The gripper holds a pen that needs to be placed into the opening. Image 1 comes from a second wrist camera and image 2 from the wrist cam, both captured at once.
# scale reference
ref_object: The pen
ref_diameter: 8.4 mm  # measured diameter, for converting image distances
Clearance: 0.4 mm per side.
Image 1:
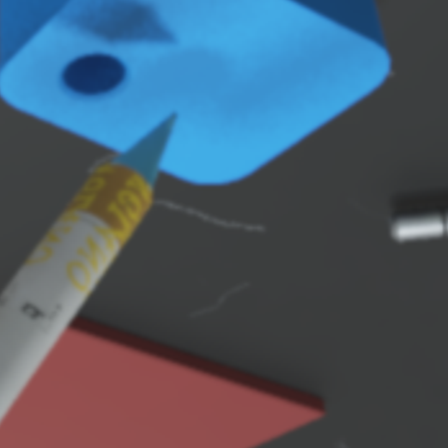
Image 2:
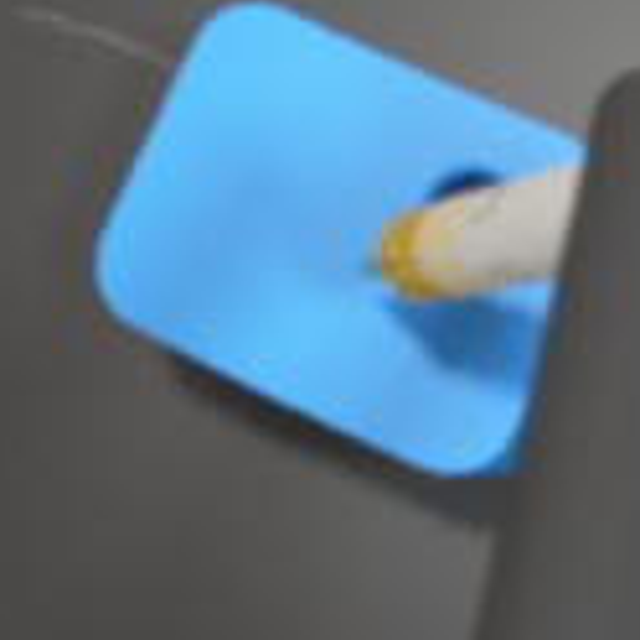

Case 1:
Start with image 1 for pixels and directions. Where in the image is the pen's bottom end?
[175, 114]

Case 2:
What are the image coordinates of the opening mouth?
[94, 78]

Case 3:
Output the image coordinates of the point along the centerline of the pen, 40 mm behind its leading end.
[33, 310]

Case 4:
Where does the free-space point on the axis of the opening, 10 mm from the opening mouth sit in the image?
[97, 129]

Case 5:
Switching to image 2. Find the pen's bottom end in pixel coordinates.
[361, 268]

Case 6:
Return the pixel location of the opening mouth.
[471, 215]

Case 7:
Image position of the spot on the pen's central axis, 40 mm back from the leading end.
[524, 232]

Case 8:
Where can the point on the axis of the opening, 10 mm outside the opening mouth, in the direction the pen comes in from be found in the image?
[455, 202]

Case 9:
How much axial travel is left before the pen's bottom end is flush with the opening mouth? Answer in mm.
12 mm

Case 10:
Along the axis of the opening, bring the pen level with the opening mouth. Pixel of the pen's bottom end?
[385, 281]

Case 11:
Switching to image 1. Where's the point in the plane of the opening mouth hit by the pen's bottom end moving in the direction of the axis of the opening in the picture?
[168, 52]

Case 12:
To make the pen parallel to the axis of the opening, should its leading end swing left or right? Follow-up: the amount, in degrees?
Left, 28°

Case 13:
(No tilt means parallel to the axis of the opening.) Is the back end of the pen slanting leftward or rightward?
It slants leftward.

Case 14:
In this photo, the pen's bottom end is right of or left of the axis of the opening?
Right

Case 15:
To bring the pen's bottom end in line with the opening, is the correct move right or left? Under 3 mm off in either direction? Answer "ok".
Left

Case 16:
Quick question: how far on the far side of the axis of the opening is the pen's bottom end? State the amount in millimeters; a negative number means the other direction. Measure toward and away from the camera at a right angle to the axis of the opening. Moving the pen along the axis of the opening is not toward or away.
-4

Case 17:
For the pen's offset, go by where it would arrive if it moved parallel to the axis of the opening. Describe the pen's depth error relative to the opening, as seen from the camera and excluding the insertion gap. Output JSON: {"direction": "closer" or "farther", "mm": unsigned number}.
{"direction": "closer", "mm": 4}

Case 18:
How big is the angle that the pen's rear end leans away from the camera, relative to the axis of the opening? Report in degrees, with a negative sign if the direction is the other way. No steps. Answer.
-12

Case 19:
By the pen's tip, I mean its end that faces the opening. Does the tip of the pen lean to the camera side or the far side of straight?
It leans to the far side, by 12°.

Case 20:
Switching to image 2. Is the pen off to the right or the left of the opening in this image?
The left

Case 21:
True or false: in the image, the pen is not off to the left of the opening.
False
